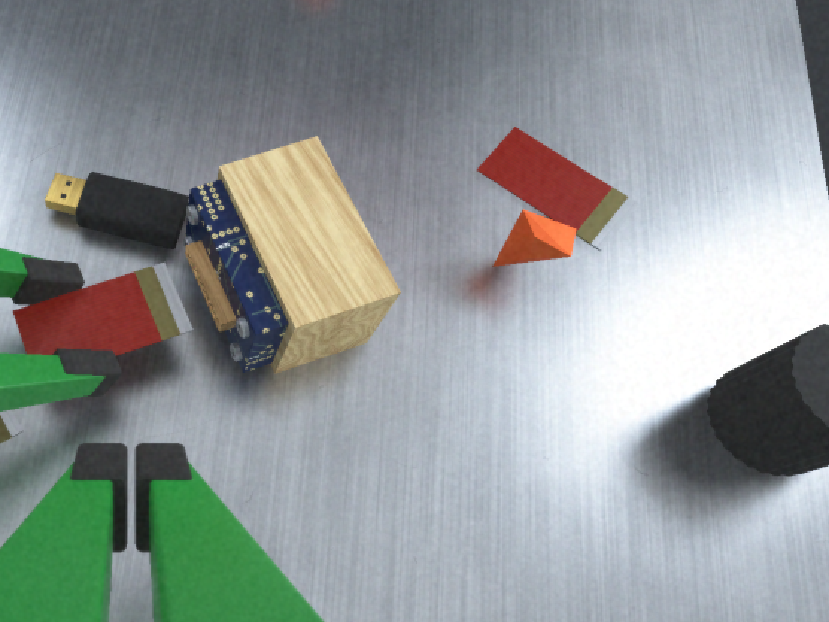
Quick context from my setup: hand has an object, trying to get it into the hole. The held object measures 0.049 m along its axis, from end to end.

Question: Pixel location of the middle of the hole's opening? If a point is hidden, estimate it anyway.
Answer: [202, 288]
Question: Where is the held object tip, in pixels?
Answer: [178, 295]
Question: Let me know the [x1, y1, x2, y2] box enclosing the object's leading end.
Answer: [165, 263, 192, 329]
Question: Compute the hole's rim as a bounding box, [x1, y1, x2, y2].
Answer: [187, 252, 218, 324]
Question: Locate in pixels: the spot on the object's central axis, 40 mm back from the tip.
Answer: [54, 336]
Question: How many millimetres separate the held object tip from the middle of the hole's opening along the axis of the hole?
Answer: 8 mm
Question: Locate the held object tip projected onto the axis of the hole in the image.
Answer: [178, 295]
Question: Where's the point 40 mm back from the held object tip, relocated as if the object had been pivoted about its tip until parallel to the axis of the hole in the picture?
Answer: [53, 336]
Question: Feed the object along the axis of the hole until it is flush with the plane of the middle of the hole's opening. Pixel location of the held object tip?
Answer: [202, 288]
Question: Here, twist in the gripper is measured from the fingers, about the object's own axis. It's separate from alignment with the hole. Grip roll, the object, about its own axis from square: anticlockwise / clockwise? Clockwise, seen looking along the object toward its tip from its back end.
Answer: clockwise
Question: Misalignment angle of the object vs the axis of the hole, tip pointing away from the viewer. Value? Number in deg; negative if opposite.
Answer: 0
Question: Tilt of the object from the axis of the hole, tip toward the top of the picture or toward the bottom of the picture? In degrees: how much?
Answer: 0°
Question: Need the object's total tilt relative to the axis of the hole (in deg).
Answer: 0°
